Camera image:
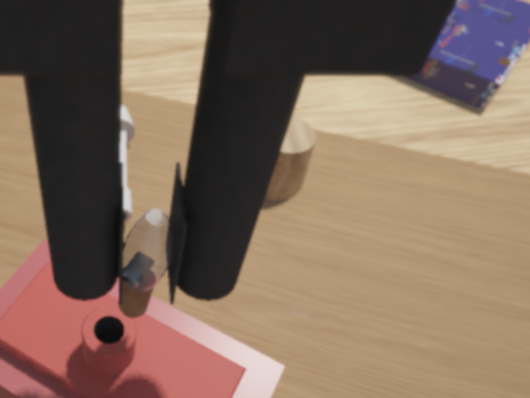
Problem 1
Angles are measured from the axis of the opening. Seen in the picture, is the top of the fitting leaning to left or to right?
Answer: right

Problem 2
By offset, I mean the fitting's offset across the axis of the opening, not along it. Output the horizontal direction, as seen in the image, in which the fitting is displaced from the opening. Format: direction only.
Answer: right

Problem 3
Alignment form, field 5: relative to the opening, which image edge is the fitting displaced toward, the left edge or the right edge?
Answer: Right edge

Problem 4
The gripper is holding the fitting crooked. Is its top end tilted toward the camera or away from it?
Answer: away
